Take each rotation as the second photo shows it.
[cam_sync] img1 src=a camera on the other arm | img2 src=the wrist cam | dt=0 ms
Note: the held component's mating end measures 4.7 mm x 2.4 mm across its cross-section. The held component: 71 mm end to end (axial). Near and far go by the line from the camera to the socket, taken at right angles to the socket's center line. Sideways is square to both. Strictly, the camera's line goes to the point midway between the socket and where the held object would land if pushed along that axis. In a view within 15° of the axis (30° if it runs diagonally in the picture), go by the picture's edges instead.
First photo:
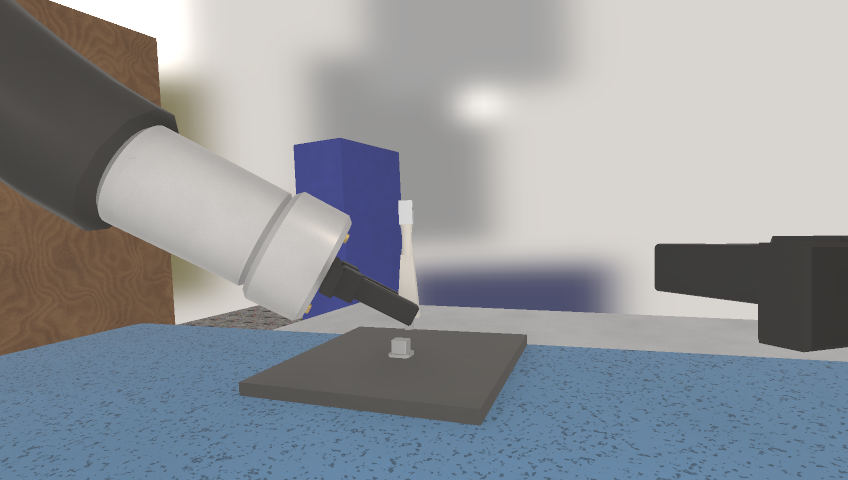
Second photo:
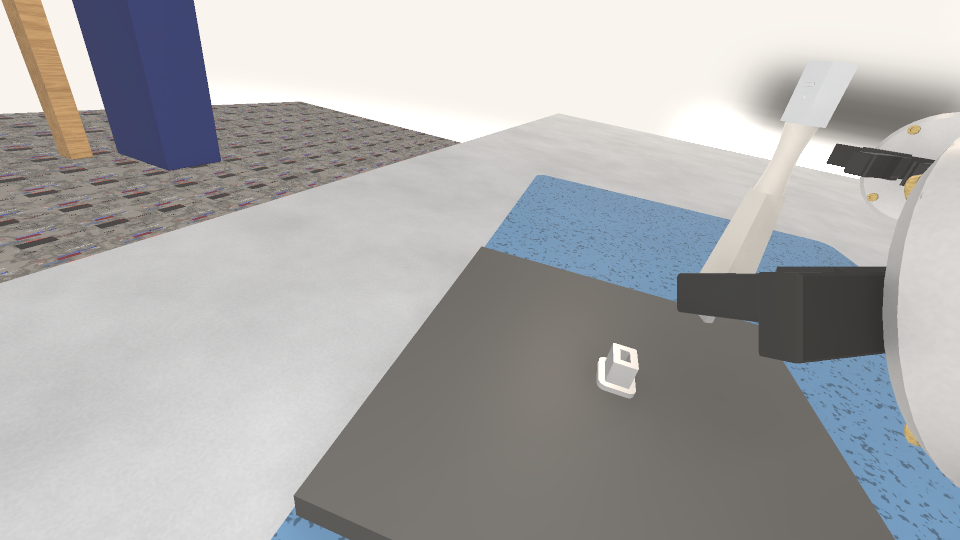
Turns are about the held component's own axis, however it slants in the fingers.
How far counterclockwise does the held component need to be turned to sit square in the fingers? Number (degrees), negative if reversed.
17
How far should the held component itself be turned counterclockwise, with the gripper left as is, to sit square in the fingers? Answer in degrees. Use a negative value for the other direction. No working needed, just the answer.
17
